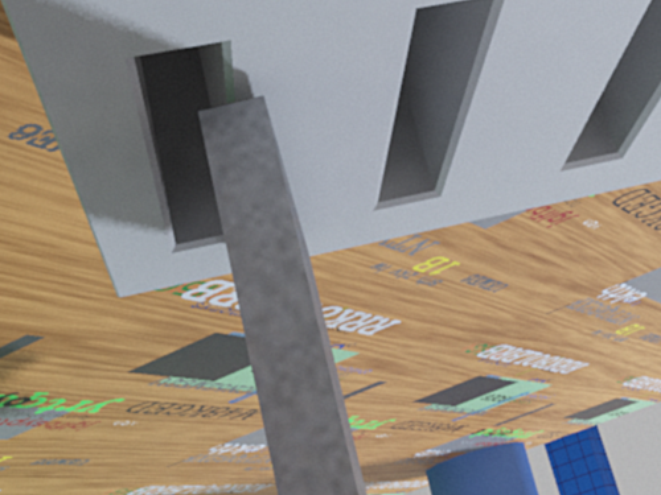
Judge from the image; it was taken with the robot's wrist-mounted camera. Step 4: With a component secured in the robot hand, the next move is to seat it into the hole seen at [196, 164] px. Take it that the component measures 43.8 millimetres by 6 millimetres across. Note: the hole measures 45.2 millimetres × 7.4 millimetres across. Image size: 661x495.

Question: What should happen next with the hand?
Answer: Twist the component 7 degrees clockwise, as seen from its rear end. Shift the component 0.0060 m to the left and 0.0065 m nearer to the camera. Then push it straight in.
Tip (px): (262, 191)
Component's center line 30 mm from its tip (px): (326, 473)
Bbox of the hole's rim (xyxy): [134, 45, 238, 250]
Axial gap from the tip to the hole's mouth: 0.0017 m
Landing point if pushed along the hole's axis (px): (258, 177)
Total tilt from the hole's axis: 0 degrees
